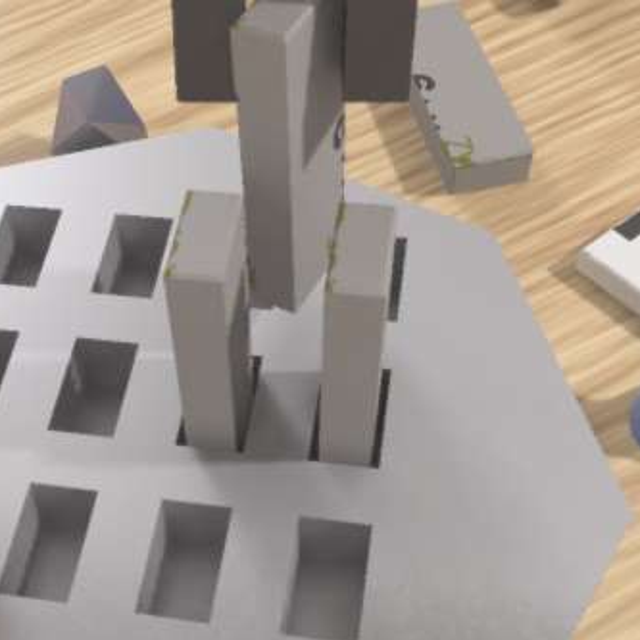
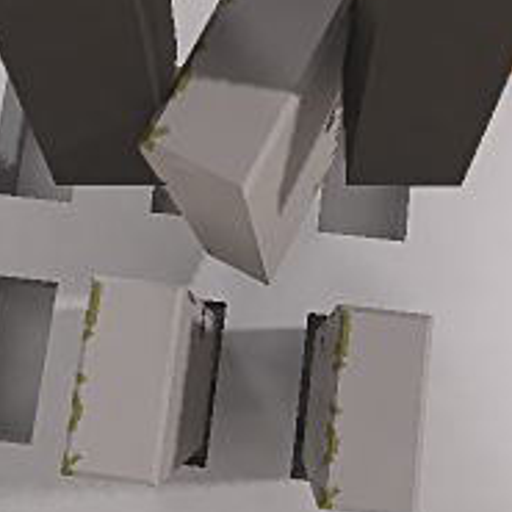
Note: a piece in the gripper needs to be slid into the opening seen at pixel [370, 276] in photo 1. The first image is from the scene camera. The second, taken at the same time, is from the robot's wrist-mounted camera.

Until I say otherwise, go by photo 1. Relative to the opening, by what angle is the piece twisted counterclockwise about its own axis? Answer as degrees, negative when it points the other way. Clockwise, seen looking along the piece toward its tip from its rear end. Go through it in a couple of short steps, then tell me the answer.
Across its tip, its midline runs from [279, 268] to [316, 281]
Matched to the opening, that would run from [277, 273] to [318, 276]
So it's rolled about 21° clockwise
Answer: -21
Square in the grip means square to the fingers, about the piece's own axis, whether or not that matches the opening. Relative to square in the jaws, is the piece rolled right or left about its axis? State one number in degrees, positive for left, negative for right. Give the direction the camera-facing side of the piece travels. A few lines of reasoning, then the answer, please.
Across its tip, its midline runs from [279, 268] to [316, 281]
Square in the fingers, that would run from [277, 275] to [319, 274]
So it's rolled about 27° left
Answer: 27
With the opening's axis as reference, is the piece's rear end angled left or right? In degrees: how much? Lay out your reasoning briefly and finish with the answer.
Tip at [298, 274]
50 mm back along its center line: [291, 65]
If it were straight, that would be at [298, 68]
The difference has a component of 7.1 px left
At about 5.99 px/mm, that's 7.1 / 5.99 = 1.2 mm
Its rear end leans asin(1.2 / 50) = 1° that way, so its tip points right
Answer: left, 1 deg
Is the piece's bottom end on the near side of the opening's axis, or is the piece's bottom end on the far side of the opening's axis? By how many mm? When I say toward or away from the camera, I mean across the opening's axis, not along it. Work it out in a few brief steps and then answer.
Photo 1: tip at [298, 274], opening at [370, 276]
Photo 2: tip at [271, 208], opening at [368, 160]
Let g be the gap along the axis, d the offset away from photo 1's camera, and s the offset to the right in photo 1
s ≈ -15.0 mm
In photo 1 it looks -0.5 mm out along the axis: 0.68 g + 0.73 d + 0.03 s = -0.5
In photo 2 it looks -11.8 mm out along the axis: 0.24 g + 0.9 d + 0.37 s = -11.8
Solving: g = 10.3 mm, d = -9.7 mm
Answer: near side, 9.7 mm
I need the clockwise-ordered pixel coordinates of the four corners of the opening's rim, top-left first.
[344, 232], [407, 237], [397, 322], [331, 315]
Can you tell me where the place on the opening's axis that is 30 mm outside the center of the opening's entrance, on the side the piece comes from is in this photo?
[378, 169]
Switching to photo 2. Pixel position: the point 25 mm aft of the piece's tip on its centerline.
[265, 168]
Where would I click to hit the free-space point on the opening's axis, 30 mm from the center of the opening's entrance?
[390, 108]
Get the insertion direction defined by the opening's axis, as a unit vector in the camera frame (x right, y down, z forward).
[0.02, 0.23, 0.97]
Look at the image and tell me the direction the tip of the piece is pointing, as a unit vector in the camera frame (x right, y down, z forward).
[0.04, 0.24, 0.97]
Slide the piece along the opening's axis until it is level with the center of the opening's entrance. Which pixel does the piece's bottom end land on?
[271, 219]
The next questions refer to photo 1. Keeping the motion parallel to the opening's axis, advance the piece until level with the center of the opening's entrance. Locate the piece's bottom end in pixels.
[298, 308]
